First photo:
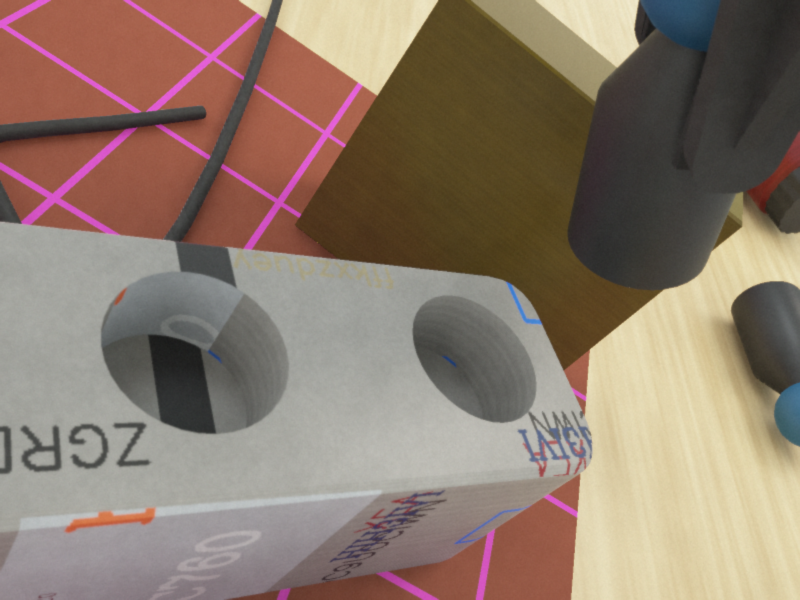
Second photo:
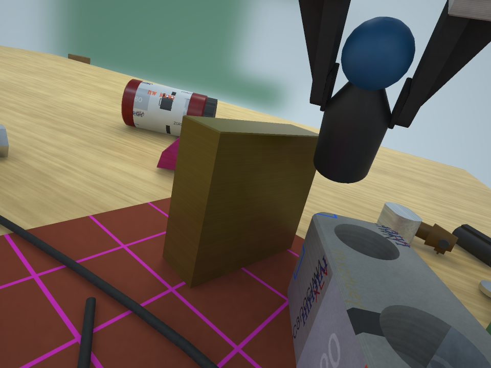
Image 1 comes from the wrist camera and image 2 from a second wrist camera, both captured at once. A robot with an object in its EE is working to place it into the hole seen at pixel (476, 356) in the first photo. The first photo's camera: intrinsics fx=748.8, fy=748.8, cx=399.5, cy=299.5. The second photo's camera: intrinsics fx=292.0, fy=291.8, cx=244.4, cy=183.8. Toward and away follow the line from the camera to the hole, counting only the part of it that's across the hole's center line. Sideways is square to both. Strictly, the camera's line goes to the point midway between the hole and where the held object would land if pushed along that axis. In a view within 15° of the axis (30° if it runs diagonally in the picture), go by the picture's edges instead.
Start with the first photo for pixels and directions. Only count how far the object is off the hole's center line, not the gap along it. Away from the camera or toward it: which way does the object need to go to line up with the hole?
toward

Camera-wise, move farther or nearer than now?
Nearer

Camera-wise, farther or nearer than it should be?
Farther

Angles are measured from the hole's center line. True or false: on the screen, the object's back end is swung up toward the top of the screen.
True

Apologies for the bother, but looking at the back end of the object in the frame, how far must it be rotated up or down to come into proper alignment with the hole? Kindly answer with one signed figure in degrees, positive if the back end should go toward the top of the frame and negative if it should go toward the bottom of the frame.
-23°

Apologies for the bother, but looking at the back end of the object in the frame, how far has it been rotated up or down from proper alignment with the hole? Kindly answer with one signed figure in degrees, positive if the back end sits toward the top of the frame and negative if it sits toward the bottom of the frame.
+23°

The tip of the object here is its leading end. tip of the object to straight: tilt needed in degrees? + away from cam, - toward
-20°
